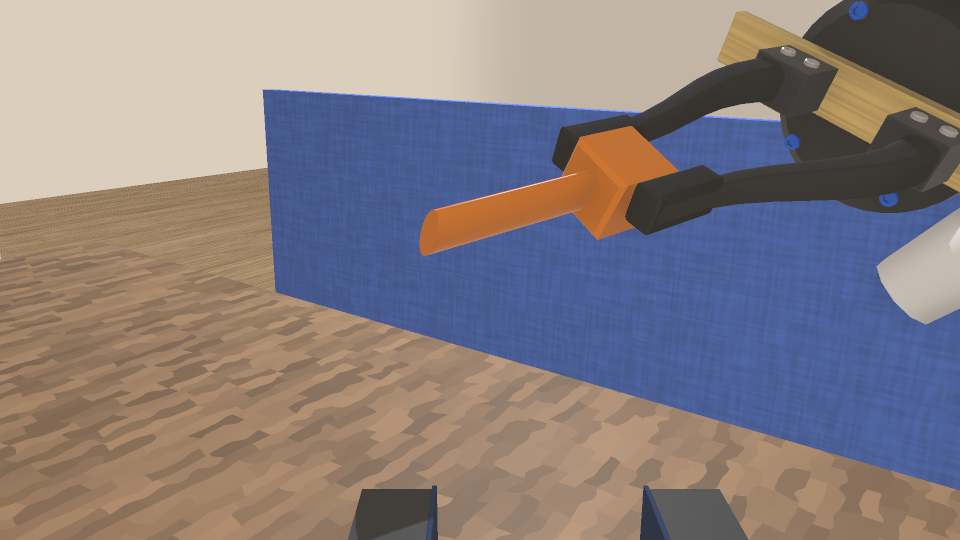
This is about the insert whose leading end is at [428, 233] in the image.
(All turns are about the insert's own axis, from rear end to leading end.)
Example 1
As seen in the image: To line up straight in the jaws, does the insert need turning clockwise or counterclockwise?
Counterclockwise

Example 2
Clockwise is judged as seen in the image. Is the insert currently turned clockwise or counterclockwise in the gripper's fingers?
Clockwise
